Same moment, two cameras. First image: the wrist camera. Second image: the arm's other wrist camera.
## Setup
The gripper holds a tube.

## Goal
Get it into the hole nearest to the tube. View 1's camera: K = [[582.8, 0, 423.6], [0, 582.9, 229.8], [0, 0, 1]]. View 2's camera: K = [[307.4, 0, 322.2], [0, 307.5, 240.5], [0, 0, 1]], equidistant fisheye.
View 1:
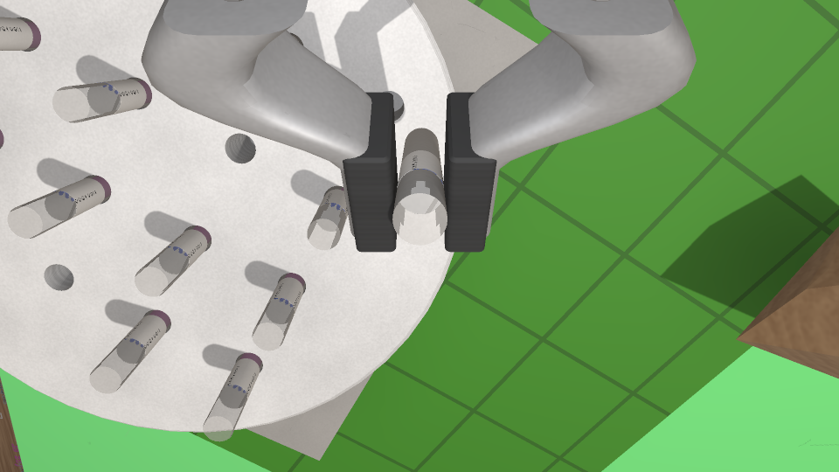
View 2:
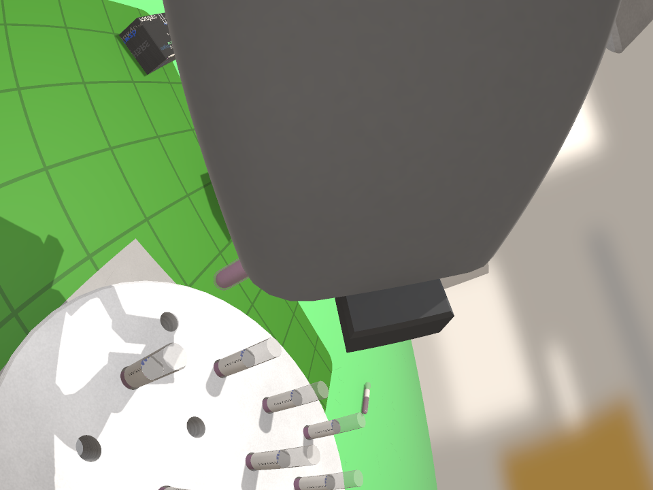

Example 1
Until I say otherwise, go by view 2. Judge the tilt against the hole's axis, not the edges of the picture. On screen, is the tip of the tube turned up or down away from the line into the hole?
up
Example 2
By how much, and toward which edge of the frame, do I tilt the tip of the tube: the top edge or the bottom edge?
3° toward the bottom edge
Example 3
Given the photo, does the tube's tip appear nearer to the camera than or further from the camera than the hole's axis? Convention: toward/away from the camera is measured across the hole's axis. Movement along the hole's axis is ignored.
Further
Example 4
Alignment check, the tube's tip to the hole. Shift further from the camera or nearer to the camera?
Nearer
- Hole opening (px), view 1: (388, 106)
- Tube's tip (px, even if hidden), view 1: (421, 141)
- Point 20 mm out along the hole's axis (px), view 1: (387, 114)
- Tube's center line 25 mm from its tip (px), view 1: (421, 164)
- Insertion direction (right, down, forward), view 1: [-0.03, -0.30, 0.95]
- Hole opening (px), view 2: (169, 321)
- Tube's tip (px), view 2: (217, 283)
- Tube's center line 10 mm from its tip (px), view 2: (233, 273)
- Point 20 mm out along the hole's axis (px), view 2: (194, 304)
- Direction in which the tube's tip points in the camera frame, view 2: [-0.82, 0.45, 0.35]
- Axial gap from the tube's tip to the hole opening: 27.0 mm
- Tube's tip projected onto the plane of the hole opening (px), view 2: (181, 308)
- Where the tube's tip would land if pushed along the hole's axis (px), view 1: (418, 127)
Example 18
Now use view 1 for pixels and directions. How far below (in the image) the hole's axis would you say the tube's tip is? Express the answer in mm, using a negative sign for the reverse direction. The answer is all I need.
+6.1
